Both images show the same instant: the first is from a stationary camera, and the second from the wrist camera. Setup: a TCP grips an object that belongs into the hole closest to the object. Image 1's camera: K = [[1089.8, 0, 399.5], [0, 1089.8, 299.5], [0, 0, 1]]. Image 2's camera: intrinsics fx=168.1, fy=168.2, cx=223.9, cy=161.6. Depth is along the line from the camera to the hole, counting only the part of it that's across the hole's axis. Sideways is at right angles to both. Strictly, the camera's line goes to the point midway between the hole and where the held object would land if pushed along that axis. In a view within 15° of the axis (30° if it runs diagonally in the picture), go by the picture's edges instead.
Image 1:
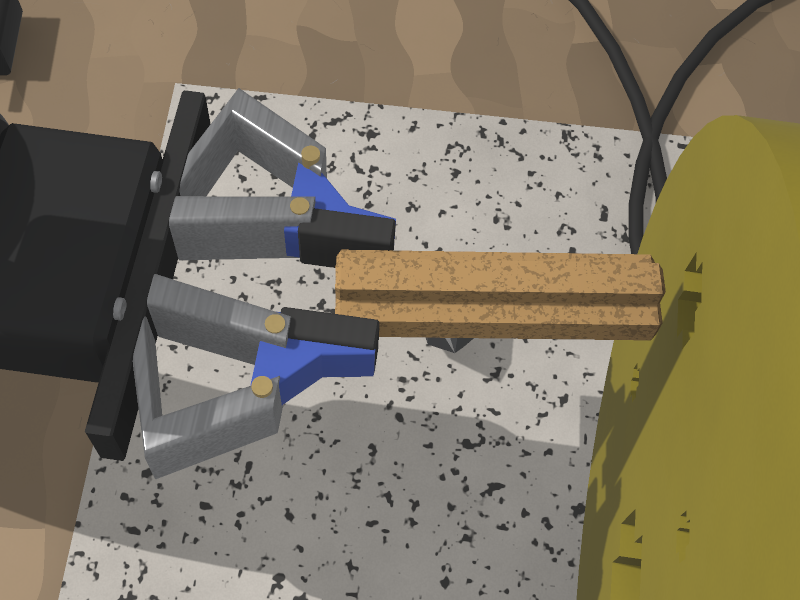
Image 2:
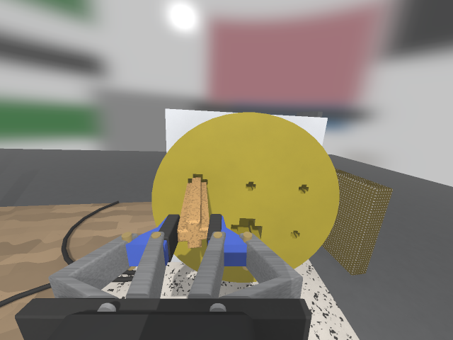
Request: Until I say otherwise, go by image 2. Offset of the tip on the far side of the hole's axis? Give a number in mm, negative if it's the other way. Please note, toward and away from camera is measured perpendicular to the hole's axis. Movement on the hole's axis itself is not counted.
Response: -0.9
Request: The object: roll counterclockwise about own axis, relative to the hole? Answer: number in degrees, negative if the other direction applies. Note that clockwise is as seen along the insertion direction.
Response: 3
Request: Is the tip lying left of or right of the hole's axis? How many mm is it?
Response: 0.4 mm right
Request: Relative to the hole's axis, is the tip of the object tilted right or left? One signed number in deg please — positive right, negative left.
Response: -7
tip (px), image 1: (655, 297)
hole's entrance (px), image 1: (689, 300)
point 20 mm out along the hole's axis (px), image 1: (605, 289)
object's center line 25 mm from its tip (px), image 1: (550, 295)
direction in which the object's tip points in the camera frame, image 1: [1.00, 0.01, 0.04]
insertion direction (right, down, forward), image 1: [0.99, 0.14, -0.03]
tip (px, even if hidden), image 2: (197, 185)
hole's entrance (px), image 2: (197, 183)
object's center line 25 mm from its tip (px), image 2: (196, 196)
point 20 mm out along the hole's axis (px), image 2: (194, 191)
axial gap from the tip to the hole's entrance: 8.2 mm
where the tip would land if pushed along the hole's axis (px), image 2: (198, 182)
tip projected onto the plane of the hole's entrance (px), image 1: (690, 302)
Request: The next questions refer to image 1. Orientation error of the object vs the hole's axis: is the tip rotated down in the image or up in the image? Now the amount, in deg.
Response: 7° up
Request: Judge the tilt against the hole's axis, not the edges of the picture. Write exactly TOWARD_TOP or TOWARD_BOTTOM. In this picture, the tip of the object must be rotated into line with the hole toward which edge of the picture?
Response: TOWARD_BOTTOM
